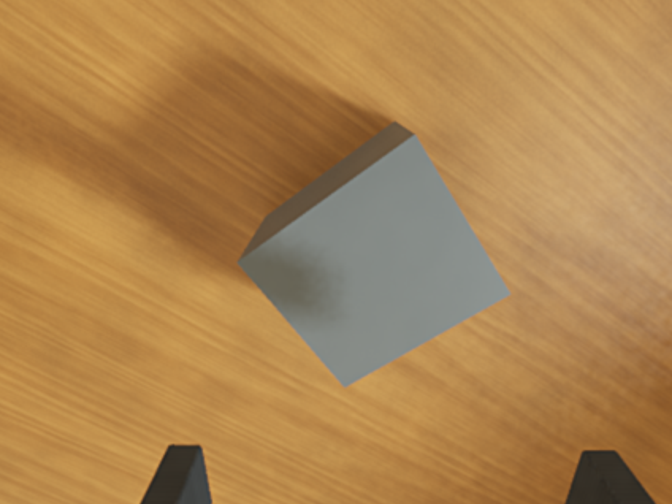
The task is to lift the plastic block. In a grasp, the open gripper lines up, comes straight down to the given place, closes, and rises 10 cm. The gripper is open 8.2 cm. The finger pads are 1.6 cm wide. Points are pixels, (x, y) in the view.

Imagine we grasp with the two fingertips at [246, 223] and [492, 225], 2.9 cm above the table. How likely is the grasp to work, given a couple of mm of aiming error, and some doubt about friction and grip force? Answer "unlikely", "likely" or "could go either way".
could go either way
